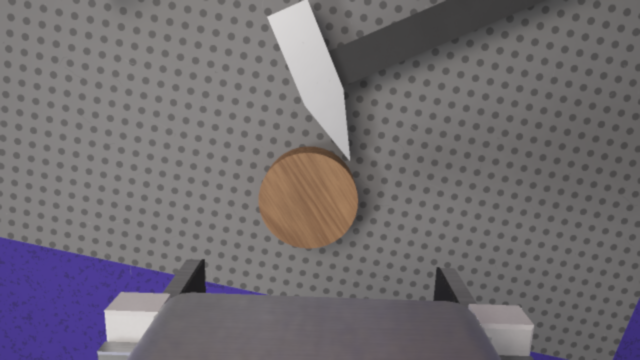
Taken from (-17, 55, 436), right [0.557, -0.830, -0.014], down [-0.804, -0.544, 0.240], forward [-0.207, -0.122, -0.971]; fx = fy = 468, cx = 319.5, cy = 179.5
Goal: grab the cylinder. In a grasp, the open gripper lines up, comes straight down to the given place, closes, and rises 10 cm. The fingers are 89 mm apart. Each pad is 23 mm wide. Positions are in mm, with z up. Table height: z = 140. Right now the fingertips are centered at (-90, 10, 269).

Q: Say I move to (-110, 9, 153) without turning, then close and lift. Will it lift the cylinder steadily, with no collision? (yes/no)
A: yes

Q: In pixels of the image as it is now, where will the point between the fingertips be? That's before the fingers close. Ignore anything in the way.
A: (306, 228)

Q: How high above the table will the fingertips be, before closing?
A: 13 mm

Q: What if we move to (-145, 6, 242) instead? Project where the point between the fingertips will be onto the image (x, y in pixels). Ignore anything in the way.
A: (261, 353)

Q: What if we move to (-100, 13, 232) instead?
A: (303, 265)

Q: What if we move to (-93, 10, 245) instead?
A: (315, 270)

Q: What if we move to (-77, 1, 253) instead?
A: (354, 259)

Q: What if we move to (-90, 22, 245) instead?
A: (297, 249)

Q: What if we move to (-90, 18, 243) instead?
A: (303, 251)

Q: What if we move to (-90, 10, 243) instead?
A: (320, 262)
